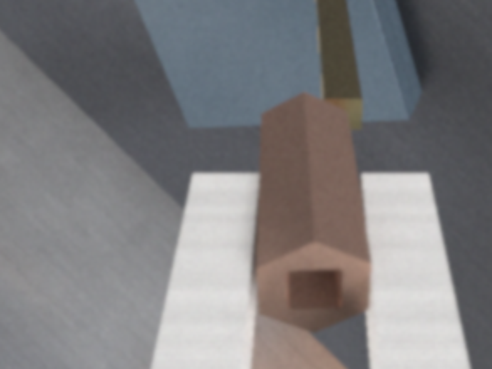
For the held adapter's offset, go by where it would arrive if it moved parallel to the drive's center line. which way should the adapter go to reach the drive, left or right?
right
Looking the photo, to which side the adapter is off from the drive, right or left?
Left
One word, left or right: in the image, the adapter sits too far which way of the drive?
left
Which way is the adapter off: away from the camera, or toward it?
away
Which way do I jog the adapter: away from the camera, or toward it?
toward
